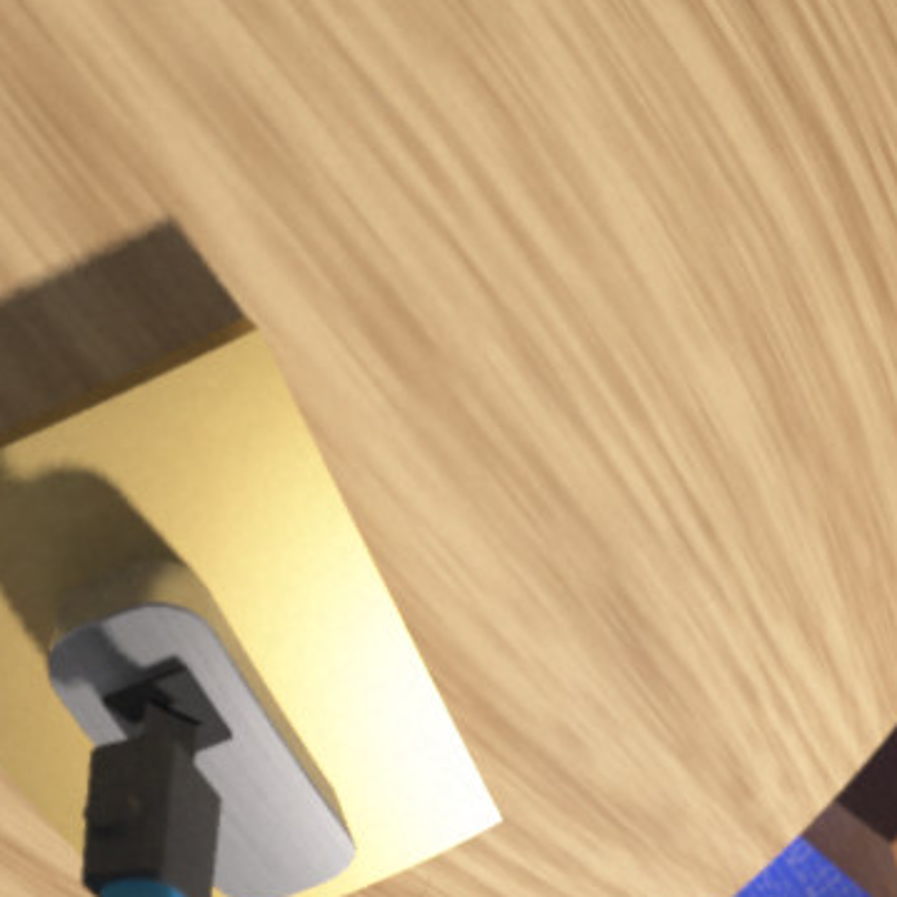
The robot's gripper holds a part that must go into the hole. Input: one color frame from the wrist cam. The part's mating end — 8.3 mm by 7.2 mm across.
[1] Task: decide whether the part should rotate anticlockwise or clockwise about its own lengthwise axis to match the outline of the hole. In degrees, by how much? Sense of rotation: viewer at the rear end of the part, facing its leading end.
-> Anticlockwise, 1.1°
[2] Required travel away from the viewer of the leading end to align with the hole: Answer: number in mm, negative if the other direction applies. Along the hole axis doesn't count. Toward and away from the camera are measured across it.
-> +1.6
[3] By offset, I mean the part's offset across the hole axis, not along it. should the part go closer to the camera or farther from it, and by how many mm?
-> farther from the camera, 1.6 mm
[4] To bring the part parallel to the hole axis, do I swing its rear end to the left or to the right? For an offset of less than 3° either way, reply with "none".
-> Right
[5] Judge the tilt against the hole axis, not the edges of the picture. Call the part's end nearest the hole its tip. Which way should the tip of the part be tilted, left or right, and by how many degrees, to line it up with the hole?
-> Left, 5.3 degrees
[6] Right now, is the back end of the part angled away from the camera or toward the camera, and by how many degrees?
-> Away from the camera, 7.6 degrees
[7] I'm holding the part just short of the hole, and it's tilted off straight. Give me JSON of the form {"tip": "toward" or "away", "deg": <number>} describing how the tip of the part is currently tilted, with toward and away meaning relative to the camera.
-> {"tip": "toward", "deg": 7.6}
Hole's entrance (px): (168, 722)
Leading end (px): (162, 723)
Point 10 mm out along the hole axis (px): (170, 765)
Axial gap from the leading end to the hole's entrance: 2.2 mm
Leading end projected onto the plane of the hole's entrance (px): (161, 714)
